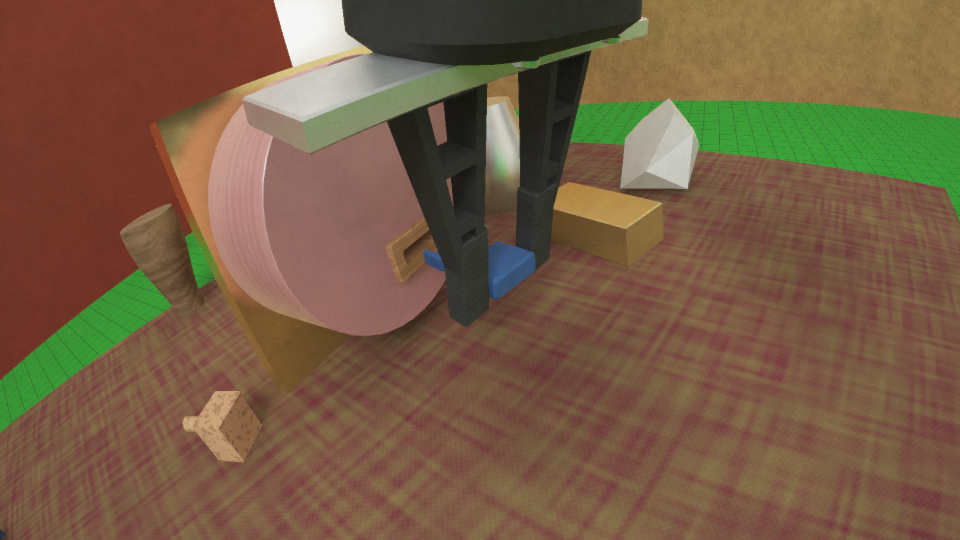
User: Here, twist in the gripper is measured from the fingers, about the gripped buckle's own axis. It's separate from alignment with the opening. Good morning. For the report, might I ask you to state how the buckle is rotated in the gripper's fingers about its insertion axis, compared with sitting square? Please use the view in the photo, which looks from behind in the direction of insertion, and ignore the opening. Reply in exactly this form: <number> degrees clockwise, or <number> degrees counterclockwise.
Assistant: 4 degrees clockwise
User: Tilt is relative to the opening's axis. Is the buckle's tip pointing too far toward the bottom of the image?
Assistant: No
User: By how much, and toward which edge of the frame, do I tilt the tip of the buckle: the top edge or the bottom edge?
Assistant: 10° toward the bottom edge
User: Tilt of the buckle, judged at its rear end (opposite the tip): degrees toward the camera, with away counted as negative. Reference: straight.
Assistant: 6°
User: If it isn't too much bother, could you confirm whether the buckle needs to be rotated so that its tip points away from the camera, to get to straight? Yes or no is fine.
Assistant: No
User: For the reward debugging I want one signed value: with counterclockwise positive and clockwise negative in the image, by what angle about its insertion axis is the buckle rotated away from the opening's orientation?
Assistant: -3°
